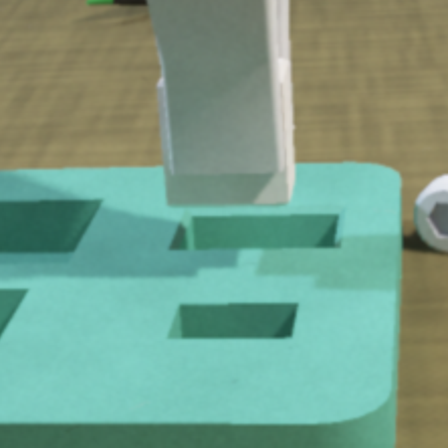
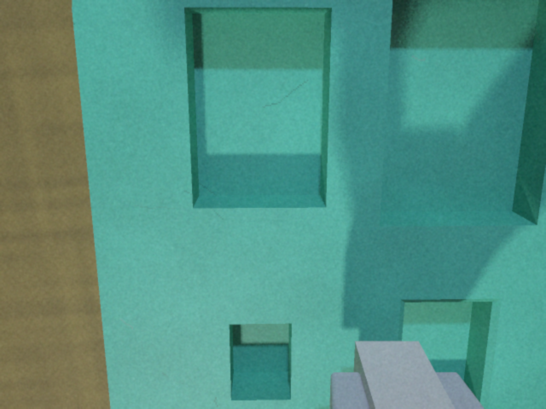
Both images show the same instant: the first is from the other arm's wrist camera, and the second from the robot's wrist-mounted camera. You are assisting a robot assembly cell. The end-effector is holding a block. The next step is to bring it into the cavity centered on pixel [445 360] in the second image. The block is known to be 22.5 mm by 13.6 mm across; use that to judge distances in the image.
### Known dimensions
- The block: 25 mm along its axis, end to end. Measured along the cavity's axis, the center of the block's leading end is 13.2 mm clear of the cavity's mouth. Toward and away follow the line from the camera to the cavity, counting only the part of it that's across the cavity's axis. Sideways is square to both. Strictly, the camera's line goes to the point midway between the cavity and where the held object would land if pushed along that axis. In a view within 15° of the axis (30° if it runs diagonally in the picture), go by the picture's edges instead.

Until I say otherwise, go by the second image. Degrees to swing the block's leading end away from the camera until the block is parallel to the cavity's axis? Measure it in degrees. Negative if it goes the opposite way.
-1
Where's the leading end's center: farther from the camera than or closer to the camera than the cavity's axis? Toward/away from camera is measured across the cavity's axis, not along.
Closer
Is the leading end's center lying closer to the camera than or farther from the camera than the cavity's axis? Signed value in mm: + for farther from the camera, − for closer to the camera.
-11.1
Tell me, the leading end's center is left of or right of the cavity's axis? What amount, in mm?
Left, 15.5 mm
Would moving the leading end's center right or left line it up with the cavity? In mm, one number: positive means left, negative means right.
-15.5
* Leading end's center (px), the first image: (232, 195)
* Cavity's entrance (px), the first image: (259, 226)
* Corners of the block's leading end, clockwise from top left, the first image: (181, 186), (289, 183), (284, 206), (172, 208)
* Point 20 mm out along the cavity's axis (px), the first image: (254, 130)
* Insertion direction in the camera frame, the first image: [0.07, 0.96, 0.29]
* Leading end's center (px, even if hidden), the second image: (382, 384)
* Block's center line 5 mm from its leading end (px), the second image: (387, 398)
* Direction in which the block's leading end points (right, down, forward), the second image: [0.00, -0.26, 0.97]
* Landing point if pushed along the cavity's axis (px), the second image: (370, 352)
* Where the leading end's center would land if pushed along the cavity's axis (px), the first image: (236, 262)
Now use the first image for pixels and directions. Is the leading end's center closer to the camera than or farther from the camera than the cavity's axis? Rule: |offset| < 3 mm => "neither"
Closer
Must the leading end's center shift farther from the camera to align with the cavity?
Yes
